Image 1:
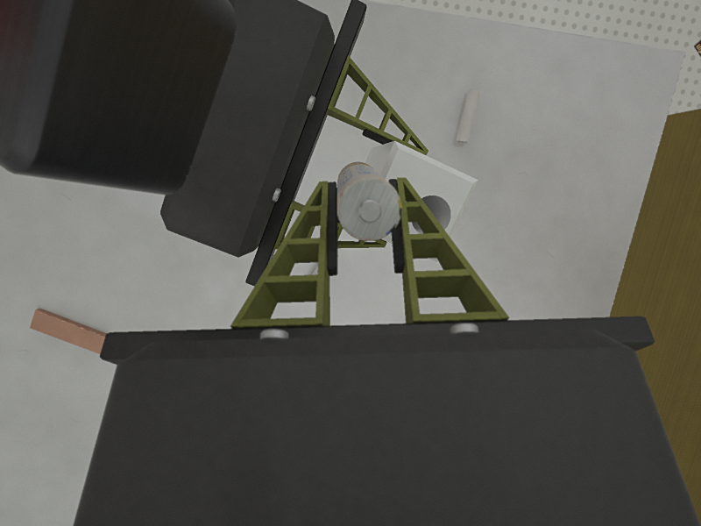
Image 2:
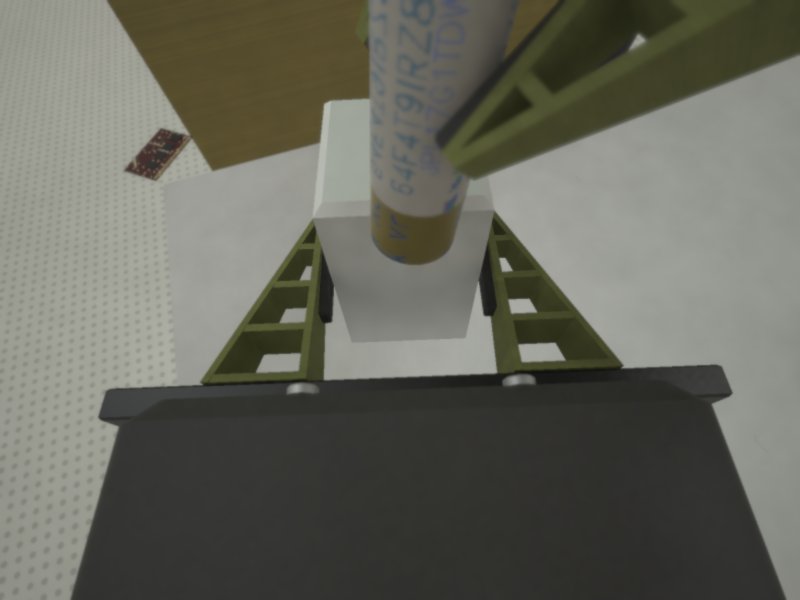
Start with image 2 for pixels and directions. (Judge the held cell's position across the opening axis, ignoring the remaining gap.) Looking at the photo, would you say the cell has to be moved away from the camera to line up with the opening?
Yes

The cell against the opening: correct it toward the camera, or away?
away

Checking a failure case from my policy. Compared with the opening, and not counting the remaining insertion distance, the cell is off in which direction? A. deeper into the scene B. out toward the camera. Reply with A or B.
B

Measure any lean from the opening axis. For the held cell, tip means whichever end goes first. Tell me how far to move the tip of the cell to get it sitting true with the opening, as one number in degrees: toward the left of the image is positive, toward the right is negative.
-5°
